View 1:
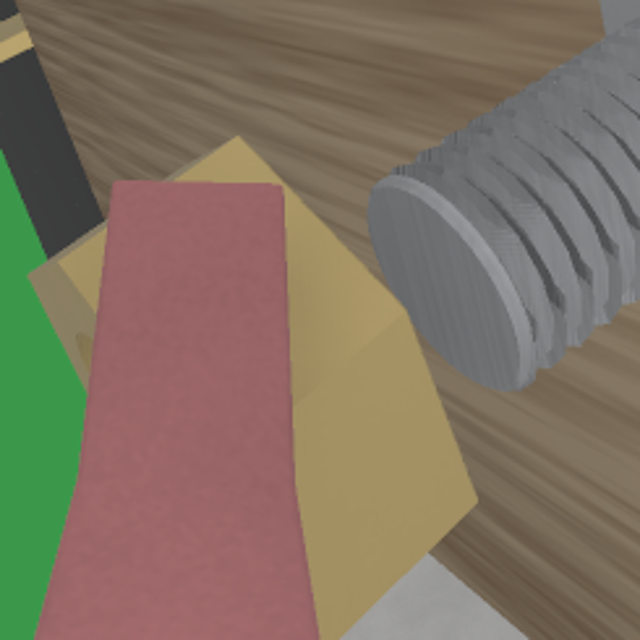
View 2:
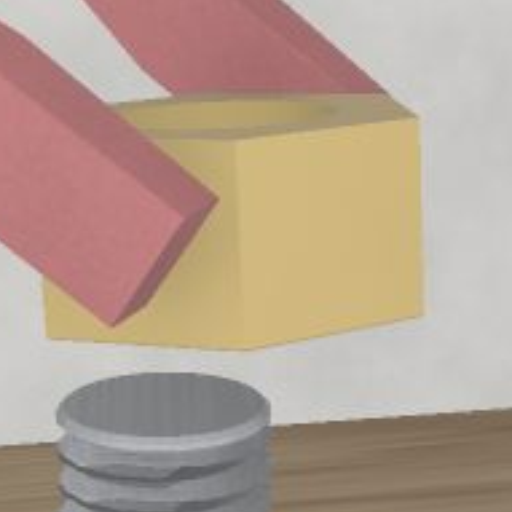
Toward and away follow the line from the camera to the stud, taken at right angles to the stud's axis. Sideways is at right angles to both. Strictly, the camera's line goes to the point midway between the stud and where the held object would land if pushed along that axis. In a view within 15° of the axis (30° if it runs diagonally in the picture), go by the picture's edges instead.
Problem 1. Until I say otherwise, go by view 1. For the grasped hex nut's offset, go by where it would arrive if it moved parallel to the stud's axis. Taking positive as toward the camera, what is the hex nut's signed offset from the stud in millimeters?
-5.6 mm
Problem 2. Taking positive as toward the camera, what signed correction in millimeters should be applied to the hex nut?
+5.6 mm
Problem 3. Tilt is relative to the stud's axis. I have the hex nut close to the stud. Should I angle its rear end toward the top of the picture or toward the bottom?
Top
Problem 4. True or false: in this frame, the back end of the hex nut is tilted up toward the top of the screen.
False
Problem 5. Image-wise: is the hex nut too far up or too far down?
Too far up
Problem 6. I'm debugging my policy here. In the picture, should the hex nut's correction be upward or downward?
Downward
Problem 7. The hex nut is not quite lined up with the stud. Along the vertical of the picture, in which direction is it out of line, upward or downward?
Upward
